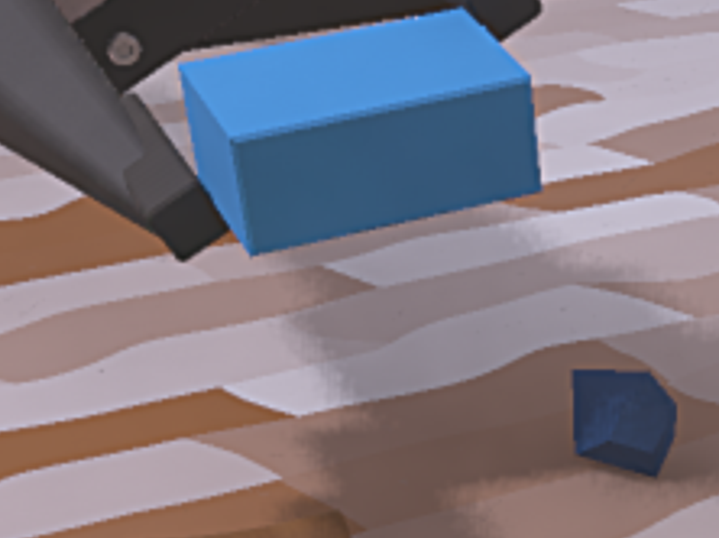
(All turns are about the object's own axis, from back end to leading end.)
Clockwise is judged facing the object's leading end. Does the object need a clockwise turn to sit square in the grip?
no

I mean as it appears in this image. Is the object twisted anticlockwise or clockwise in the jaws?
clockwise

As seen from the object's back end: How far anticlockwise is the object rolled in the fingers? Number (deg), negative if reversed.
24

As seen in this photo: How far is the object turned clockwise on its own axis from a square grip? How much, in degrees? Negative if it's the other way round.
24
